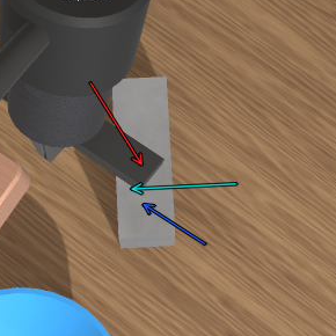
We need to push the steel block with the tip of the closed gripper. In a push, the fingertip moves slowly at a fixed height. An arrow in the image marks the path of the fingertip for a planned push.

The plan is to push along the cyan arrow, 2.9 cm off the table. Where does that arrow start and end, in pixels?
From [236, 183] to [132, 189]

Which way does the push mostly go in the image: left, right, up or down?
left

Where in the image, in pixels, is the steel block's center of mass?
[143, 163]

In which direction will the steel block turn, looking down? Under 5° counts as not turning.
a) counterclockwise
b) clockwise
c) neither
b
